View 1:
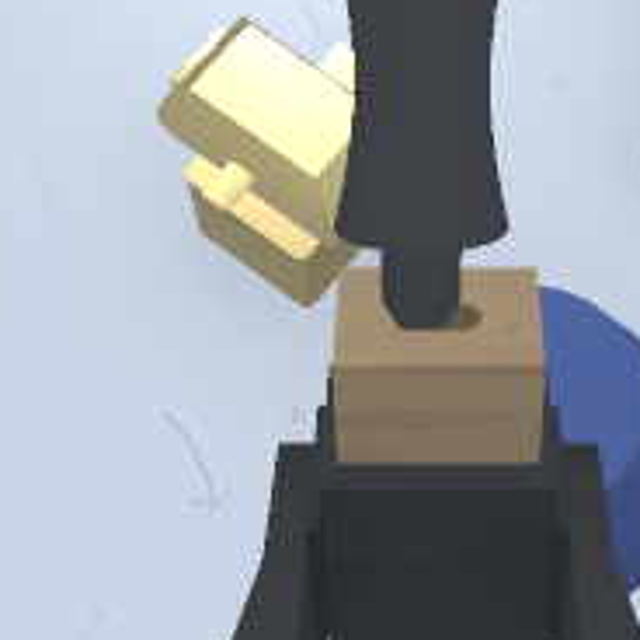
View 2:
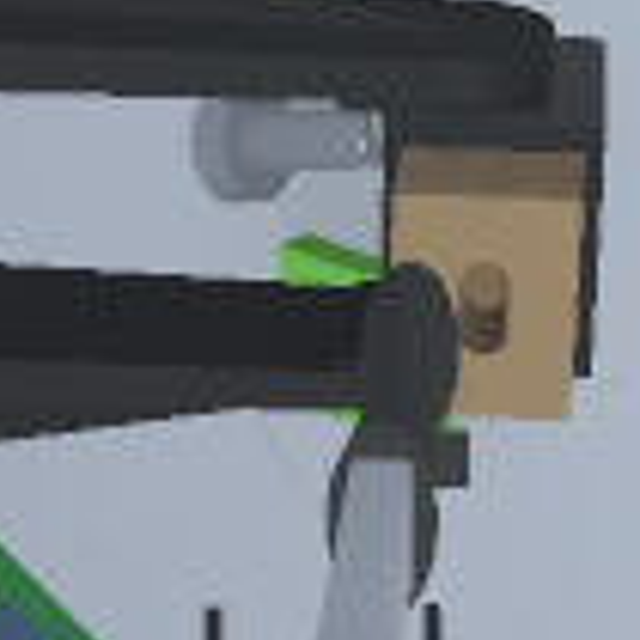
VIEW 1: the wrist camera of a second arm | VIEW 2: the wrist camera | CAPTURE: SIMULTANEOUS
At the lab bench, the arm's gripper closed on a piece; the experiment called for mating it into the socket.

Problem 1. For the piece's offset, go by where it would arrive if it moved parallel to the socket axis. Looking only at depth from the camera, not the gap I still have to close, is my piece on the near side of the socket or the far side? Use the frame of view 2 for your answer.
It's on the near side.

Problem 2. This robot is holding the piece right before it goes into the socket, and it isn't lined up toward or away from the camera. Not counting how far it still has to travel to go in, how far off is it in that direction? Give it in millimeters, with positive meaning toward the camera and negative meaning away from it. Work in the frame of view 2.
+0.9 mm

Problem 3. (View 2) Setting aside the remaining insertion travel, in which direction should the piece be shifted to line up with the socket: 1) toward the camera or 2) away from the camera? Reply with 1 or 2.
2

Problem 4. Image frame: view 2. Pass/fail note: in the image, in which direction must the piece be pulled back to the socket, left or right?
Right
